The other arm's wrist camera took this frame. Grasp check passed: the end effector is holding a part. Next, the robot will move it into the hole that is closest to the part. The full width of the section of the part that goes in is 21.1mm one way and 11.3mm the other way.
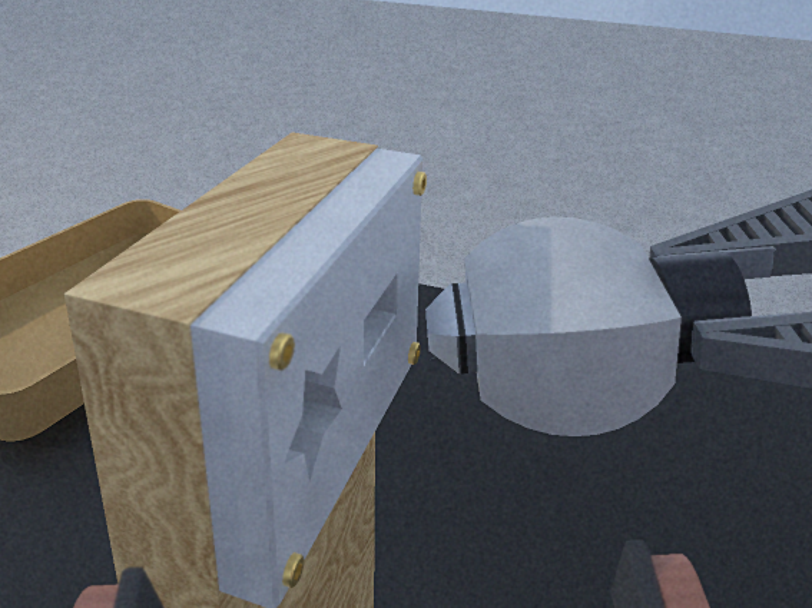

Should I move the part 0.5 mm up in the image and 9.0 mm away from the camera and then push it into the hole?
Not yet. That move goes the wrong way. Swing the part's tail end 17° down in the image and 13° towards the camera, pivoting on its tip. Twist it 4° clockwise, as seen from its tail end. Shift the part 0.5 mm up in the image and 9.0 mm towards the camera. Then guide it straight in.

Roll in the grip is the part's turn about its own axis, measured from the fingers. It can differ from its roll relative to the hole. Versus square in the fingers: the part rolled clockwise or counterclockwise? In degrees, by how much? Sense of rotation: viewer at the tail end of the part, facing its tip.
0°
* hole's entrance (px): [381, 317]
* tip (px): [427, 329]
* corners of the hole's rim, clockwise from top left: [397, 274], [396, 314], [364, 363], [364, 320]
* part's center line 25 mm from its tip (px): [527, 321]
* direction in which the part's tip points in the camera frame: [-1.00, 0.09, 0.02]
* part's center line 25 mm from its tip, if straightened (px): [527, 351]
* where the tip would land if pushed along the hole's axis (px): [391, 321]
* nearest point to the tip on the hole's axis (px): [419, 325]
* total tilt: 21°
